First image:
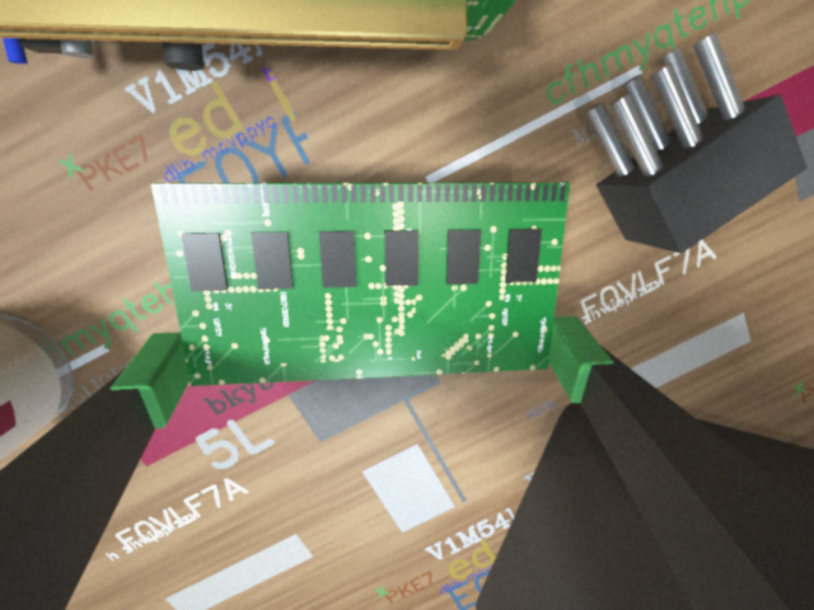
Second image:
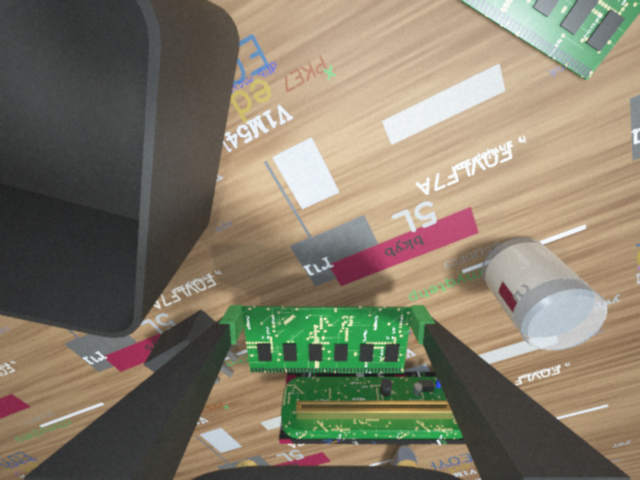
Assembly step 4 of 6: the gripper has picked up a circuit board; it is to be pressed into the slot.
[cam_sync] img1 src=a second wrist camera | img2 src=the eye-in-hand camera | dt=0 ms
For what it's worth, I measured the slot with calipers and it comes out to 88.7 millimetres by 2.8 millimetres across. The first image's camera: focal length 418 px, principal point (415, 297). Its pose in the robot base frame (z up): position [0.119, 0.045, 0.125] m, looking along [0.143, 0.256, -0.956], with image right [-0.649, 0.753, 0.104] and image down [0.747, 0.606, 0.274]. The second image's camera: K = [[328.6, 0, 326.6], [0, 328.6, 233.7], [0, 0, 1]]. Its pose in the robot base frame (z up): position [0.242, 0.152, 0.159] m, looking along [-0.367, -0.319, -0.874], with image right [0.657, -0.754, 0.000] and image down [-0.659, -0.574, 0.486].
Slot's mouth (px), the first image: (206, 37)
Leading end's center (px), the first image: (371, 182)
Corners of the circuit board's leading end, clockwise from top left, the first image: (162, 183), (166, 182), (558, 182), (561, 182)
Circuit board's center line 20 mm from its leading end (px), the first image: (374, 273)
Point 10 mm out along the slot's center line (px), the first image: (213, 98)
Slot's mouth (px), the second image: (374, 406)
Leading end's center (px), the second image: (326, 371)
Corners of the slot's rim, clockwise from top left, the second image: (302, 403), (445, 403), (447, 408), (302, 408)
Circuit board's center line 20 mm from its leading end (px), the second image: (326, 345)
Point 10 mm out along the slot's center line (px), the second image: (375, 395)
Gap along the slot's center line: 25 mm
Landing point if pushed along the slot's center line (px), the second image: (326, 399)
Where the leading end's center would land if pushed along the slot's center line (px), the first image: (367, 48)
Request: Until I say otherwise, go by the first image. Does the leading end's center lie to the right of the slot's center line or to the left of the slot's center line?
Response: Right
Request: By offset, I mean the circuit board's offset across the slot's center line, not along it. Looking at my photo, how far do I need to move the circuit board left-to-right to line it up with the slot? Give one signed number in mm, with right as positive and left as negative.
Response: -29 mm
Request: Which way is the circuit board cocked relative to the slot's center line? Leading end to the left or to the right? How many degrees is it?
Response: 0°
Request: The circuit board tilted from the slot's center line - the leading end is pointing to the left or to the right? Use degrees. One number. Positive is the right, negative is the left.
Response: 0
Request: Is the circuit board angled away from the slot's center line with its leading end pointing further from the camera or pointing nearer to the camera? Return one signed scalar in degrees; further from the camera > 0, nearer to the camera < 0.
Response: -3
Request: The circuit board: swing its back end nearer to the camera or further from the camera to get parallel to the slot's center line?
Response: Nearer
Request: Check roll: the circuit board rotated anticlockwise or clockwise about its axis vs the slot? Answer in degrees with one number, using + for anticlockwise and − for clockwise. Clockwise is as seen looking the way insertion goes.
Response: 0
